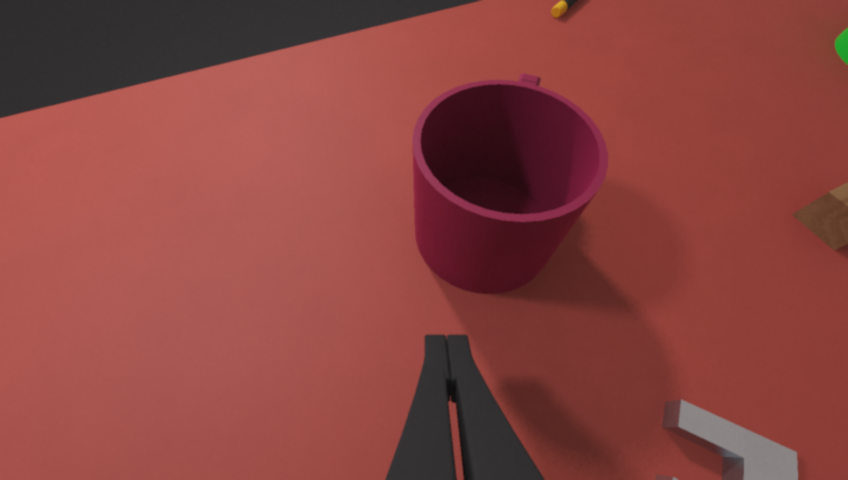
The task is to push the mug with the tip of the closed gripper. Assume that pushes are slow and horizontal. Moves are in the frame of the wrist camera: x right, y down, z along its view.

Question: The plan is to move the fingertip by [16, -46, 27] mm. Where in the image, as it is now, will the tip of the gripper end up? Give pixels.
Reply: [475, 233]

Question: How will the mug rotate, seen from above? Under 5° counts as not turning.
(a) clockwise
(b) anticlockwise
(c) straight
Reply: c

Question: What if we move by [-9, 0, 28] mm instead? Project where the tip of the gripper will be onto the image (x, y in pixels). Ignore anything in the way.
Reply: [423, 327]

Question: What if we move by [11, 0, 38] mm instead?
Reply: [462, 322]

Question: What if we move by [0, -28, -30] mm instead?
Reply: [451, 286]

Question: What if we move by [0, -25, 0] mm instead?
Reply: [445, 283]

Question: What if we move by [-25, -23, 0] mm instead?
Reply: [385, 289]

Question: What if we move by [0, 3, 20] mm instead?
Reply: [443, 338]

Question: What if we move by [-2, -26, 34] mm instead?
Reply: [436, 272]
